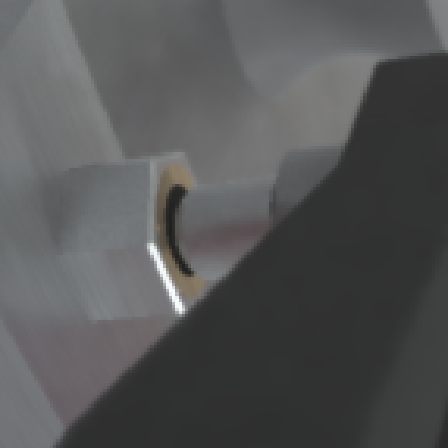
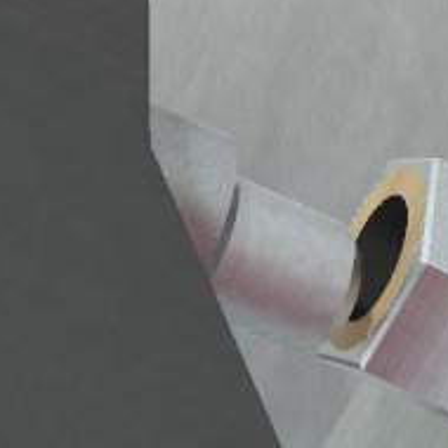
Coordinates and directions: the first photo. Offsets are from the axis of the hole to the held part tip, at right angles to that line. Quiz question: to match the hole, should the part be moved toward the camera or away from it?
Away from it

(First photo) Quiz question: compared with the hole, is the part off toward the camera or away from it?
Toward it

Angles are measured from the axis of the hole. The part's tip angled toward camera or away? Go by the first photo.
away
